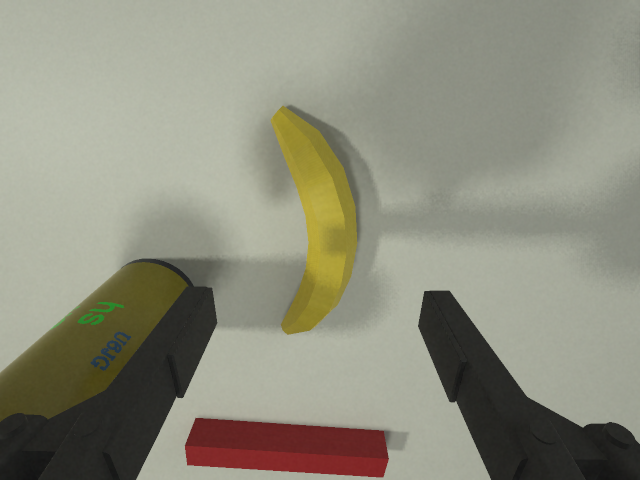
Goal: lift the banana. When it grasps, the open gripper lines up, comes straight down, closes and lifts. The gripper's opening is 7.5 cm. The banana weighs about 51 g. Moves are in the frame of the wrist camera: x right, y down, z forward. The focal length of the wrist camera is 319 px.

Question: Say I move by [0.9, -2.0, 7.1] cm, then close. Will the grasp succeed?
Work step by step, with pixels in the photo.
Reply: Open fingertips: [270, 246] and [398, 248]
Their height above the table: 0.6 cm
Way in: clear.
The fingers overlap it by 1.8 cm from their tips.
Width at the pads: 2.7 cm
Once gripped, the pads press on it head-on.
Weight: about 51 g
Center of mass: [320, 242], 0.7 cm horizontally from the middle of where it's gripped
The pads can hold that.
Answer: Yes
